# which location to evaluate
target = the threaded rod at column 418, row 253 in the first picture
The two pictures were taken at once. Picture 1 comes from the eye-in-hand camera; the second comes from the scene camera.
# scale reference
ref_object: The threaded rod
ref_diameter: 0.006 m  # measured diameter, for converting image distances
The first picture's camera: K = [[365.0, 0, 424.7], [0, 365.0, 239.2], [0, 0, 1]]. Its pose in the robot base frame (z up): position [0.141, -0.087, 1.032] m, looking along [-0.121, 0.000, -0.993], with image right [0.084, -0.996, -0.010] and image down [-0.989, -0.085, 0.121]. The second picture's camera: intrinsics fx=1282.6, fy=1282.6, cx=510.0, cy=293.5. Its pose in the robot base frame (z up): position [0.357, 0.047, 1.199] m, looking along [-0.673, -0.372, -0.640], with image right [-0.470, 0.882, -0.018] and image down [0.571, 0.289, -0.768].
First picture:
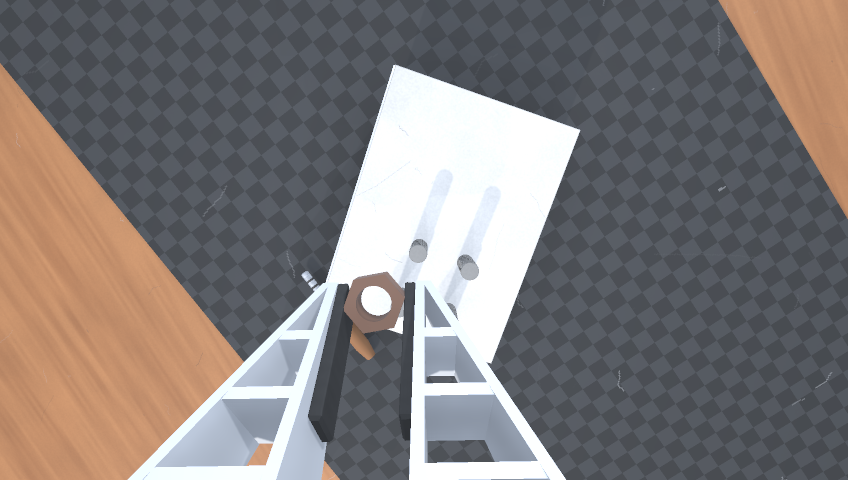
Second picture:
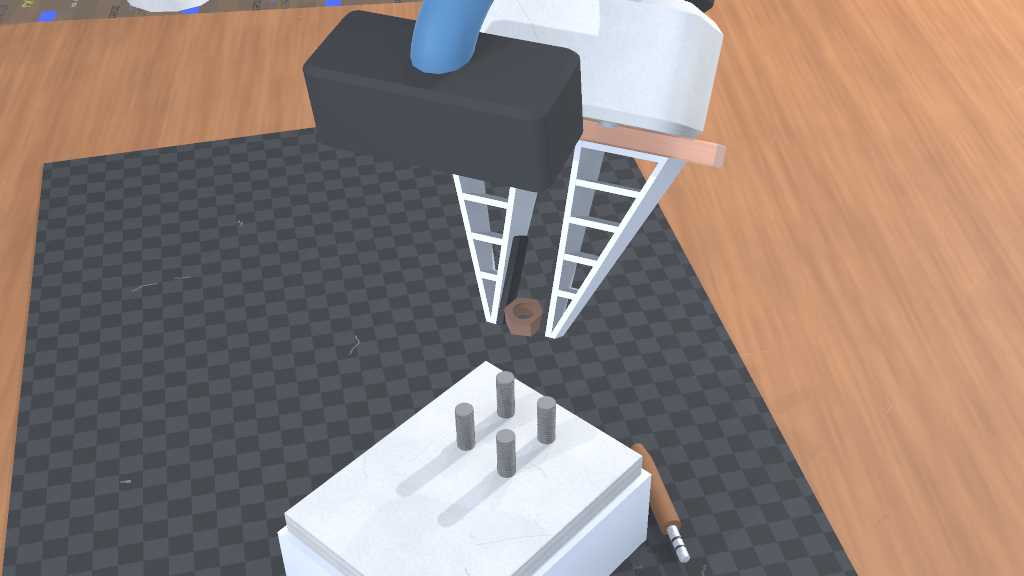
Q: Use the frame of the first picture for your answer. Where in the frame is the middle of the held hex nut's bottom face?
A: (377, 298)

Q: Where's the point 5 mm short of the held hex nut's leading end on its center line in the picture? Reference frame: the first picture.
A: (373, 303)

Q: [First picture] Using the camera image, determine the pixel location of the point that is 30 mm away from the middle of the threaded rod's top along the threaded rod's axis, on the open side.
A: (414, 274)

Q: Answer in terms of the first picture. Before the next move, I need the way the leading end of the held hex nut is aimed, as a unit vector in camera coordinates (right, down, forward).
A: [0.01, -0.02, 1.00]

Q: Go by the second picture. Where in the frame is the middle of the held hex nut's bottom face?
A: (524, 323)

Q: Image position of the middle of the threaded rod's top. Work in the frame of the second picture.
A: (505, 435)

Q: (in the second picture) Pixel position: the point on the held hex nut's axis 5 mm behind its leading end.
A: (523, 310)

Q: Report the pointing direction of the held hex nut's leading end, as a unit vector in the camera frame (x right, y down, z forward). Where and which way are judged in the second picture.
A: [0.06, 0.70, 0.71]

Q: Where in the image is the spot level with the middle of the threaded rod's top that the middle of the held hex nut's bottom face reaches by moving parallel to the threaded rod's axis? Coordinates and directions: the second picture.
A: (526, 438)

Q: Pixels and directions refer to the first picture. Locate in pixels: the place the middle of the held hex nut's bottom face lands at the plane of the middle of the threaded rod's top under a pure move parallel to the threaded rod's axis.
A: (398, 257)

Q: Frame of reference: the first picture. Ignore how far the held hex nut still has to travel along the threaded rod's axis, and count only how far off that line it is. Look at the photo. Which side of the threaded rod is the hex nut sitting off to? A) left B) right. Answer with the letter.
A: A

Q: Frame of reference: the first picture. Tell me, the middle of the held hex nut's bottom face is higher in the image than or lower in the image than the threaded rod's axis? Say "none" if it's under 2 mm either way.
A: none

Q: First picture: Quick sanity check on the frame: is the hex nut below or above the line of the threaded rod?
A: Below

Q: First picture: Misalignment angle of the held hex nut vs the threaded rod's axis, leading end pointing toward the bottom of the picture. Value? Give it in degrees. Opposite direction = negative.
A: 6

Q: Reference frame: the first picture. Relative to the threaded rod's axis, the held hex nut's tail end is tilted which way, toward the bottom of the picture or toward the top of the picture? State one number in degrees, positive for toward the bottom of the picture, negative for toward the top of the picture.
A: -6

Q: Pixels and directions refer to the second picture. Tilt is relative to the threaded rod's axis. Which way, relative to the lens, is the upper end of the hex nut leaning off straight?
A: Toward the lens

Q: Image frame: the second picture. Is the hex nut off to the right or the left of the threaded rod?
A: It's off to the right.

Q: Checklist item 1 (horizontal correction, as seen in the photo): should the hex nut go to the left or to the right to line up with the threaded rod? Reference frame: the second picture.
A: Left
